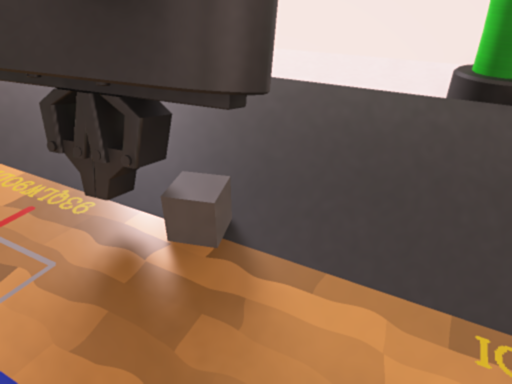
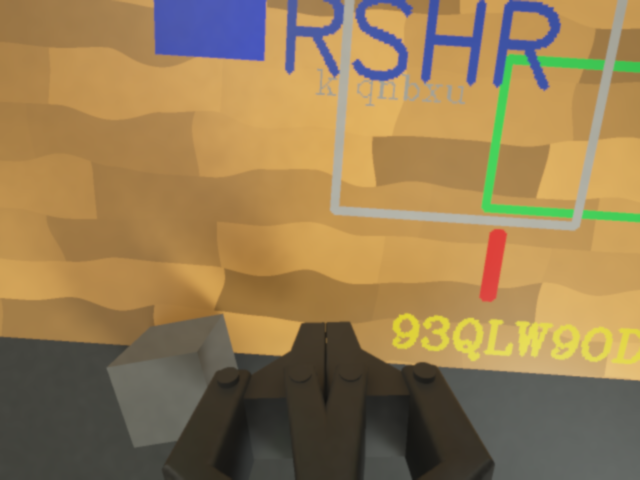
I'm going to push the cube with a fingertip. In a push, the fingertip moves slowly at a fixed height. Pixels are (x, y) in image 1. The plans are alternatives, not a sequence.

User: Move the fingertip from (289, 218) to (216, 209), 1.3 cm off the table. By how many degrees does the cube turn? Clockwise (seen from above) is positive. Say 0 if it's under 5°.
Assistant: 0

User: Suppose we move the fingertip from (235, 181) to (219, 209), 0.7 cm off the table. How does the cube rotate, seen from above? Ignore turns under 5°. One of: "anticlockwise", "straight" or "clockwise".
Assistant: clockwise

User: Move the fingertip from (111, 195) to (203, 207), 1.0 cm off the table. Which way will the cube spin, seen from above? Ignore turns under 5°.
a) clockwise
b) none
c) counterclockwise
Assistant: a

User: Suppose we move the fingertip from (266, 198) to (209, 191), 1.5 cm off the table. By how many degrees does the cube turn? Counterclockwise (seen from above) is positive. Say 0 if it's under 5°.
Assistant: 61

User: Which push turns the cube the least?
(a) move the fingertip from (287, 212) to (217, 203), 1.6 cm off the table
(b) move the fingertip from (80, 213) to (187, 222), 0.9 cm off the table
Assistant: (a)
